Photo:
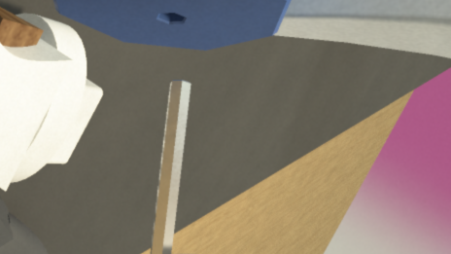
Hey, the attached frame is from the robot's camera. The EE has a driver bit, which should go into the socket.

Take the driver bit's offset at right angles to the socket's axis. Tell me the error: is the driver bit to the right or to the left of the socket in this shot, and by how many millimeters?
To the right, 2.3 millimeters

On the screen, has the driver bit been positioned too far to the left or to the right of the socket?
It has been positioned too far to the right.

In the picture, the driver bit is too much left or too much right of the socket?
Too much right

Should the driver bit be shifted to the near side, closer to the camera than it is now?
Yes

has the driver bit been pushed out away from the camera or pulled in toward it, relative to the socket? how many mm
pushed out away from the camera, 5.3 mm

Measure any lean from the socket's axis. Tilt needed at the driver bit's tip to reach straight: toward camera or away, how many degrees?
Away, 2.2°

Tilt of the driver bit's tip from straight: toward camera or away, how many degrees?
Toward, 2.2°
